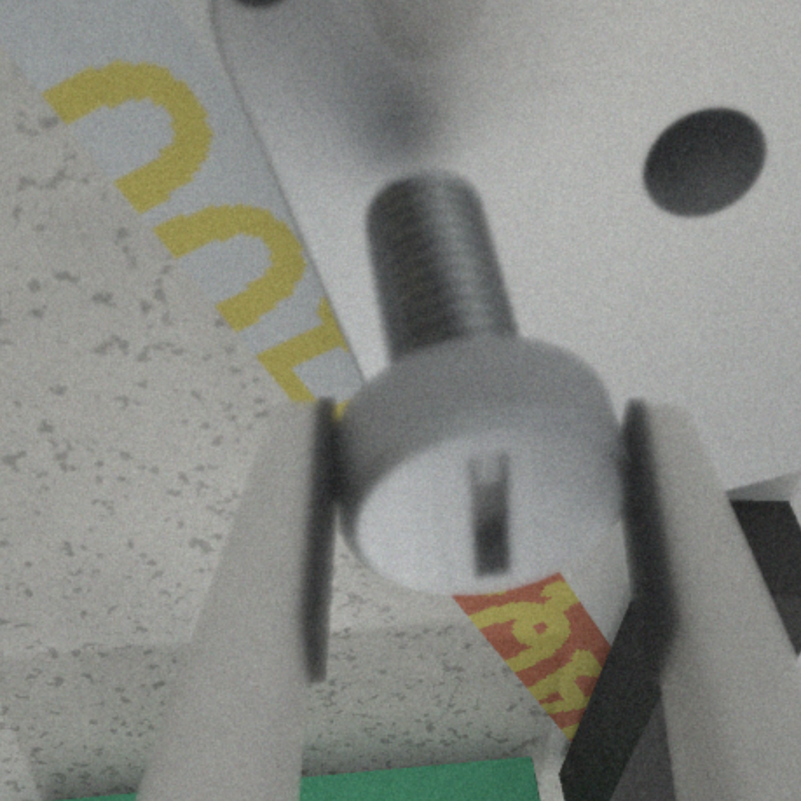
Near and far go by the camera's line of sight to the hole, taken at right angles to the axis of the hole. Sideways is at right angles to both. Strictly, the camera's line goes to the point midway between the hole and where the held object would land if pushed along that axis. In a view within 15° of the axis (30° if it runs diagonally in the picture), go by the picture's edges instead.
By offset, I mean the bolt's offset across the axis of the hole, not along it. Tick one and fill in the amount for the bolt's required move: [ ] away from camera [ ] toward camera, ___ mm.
Away from camera, 10.5 mm
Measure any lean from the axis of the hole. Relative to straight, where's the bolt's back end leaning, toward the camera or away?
It's leaning away from the camera.
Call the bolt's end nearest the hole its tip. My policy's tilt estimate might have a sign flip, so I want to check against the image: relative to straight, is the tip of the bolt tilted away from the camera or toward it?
The tip is tilted toward the camera.
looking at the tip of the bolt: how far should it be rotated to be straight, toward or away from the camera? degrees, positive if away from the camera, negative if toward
+5°
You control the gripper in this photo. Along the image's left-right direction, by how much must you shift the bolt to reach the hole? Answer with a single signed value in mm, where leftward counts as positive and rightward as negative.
-23.3 mm
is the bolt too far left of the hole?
yes
